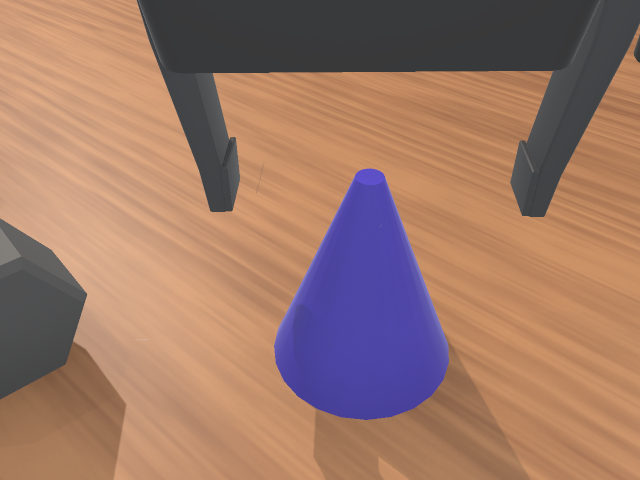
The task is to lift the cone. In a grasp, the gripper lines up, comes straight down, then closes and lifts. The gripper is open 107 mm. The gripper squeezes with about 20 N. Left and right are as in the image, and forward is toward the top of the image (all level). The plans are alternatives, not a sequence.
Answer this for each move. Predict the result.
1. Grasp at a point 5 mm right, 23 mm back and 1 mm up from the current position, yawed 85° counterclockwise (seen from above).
It's held firmly, and lifts cleanly.
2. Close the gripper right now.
A finger catches its edge, and pushes it aside.
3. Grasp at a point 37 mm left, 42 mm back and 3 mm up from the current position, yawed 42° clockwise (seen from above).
The fingers miss it, and close on air.
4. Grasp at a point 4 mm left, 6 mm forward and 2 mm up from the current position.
The fingers miss it, and close on air.
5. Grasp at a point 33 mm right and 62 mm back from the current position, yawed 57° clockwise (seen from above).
A finger hits the cone on the way in.
